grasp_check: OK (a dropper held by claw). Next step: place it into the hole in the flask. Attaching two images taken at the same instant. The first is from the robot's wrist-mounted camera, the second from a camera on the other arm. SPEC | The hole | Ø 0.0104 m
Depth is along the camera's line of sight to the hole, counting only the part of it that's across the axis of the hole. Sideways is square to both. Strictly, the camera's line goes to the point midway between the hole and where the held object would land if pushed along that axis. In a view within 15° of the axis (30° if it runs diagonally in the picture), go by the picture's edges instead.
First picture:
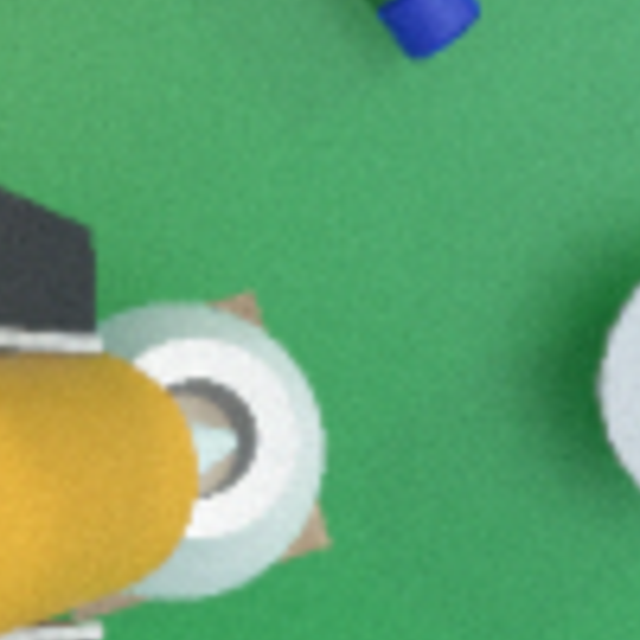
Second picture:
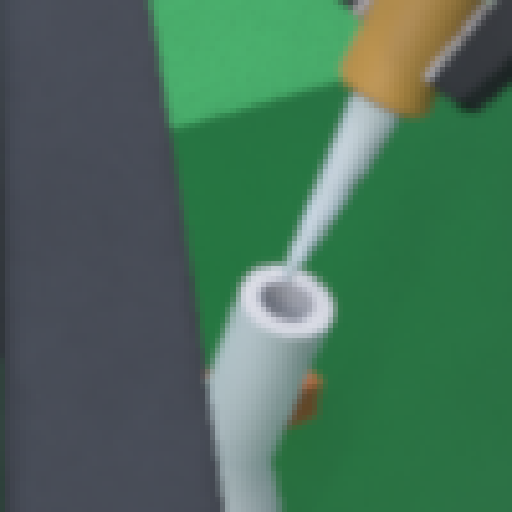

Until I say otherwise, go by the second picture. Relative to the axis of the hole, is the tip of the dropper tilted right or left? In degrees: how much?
7° left

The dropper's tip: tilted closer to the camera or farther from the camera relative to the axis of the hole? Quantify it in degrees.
17° closer

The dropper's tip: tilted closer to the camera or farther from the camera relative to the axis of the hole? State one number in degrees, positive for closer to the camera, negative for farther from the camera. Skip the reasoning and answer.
17

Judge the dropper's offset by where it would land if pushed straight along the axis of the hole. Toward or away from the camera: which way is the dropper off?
Toward the camera

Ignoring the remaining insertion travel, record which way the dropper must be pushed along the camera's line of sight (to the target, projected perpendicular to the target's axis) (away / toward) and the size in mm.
Away, 1.4 mm
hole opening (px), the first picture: [197, 438]
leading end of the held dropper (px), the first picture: [225, 441]
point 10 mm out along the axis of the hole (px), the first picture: [201, 435]
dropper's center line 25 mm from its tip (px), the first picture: [137, 461]
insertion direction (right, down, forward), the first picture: [0.05, 0.00, 1.00]
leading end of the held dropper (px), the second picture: [286, 277]
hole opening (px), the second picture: [286, 301]
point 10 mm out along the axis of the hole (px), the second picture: [301, 261]
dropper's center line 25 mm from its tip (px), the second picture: [349, 157]
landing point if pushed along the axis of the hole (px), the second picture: [276, 302]
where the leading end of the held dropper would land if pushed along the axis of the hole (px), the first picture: [221, 443]
